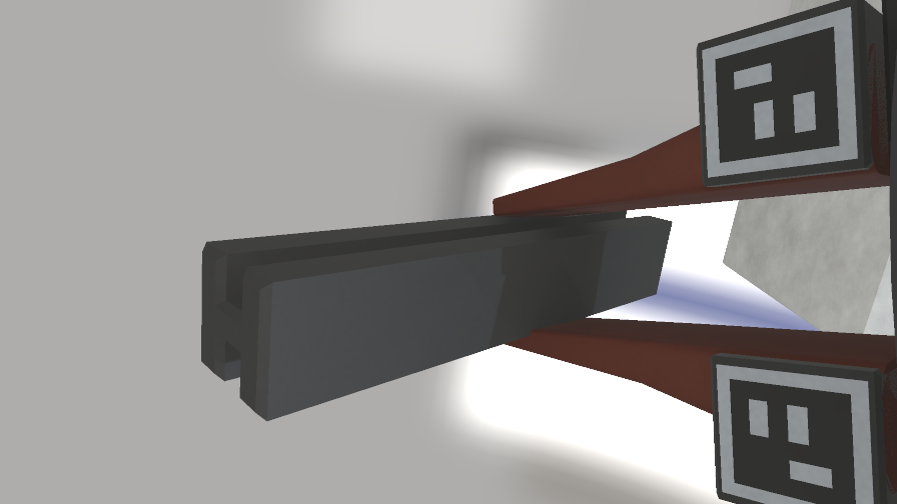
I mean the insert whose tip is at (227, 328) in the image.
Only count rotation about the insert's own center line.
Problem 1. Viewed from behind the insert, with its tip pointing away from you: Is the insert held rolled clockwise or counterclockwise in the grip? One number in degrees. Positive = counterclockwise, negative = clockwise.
18
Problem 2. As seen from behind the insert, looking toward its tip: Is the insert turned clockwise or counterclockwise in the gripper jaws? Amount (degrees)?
Counterclockwise, 18°
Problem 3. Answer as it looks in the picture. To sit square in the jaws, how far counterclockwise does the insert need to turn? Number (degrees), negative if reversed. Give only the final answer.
18
